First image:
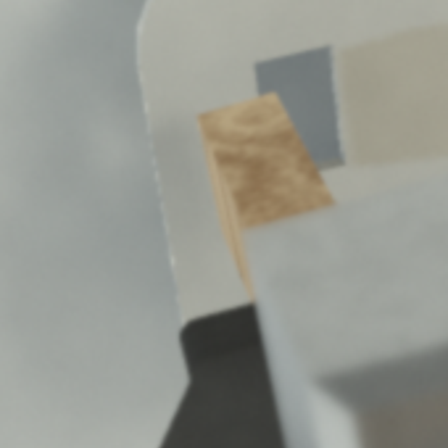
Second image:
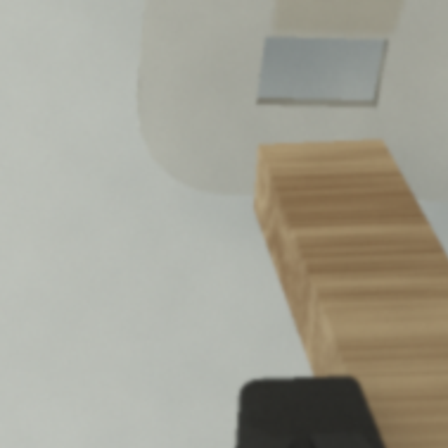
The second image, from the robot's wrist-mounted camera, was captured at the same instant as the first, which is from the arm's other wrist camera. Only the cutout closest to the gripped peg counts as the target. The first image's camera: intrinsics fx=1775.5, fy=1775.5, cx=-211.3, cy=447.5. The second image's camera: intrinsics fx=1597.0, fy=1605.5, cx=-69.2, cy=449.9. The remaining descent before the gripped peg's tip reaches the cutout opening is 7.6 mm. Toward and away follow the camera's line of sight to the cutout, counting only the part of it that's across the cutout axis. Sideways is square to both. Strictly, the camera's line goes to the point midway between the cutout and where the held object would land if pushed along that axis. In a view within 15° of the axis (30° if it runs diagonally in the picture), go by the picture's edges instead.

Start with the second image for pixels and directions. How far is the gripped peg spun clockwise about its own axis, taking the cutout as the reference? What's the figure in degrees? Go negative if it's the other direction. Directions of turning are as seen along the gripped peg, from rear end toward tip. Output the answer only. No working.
-3
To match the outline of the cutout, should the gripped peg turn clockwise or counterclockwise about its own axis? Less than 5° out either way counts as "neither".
neither
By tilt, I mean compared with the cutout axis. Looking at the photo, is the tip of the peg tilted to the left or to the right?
To the left.
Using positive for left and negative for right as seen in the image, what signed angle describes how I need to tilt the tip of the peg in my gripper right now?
-2°
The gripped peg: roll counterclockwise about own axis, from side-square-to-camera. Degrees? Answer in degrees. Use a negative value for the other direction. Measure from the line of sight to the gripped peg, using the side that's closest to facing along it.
-26
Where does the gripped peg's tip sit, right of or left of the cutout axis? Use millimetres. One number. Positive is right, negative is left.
-3.2
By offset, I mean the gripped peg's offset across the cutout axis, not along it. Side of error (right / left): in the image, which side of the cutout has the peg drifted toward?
Left
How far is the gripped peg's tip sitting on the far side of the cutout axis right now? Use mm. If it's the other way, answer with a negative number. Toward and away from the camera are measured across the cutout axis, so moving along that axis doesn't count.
4.5
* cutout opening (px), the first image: (300,115)
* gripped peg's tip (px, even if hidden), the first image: (246,161)
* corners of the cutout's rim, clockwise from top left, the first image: (253,63), (332,44), (346,165), (269,182)
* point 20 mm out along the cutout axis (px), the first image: (364,227)
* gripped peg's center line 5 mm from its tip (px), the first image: (260,191)
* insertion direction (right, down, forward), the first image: [0.03, -0.54, 0.84]
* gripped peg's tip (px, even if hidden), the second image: (316,172)
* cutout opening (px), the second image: (321,72)
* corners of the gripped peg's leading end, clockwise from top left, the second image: (262,146), (375,142), (368,197), (258,201)
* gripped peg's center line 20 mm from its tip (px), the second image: (370,291)
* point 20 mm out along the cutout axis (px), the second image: (365,177)
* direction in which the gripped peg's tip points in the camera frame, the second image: [0.01, -0.56, 0.83]
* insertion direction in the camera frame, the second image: [0.04, -0.57, 0.82]
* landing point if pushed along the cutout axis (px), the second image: (302,133)
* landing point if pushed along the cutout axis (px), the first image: (227,121)
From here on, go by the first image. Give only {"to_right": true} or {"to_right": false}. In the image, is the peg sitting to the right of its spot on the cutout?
{"to_right": false}
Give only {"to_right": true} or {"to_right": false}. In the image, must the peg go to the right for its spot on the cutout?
{"to_right": true}
